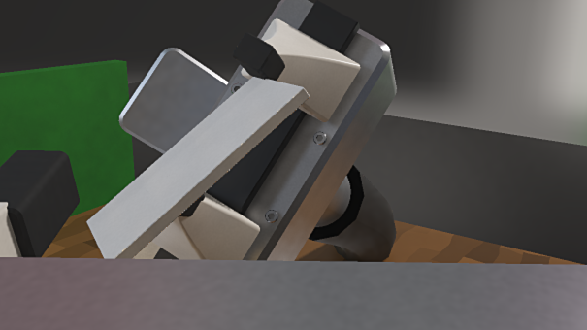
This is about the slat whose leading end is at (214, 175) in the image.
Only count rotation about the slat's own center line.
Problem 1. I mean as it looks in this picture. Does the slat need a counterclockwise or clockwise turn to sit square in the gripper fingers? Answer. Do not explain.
Counterclockwise
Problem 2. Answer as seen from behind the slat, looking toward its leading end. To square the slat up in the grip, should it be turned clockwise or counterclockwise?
Clockwise
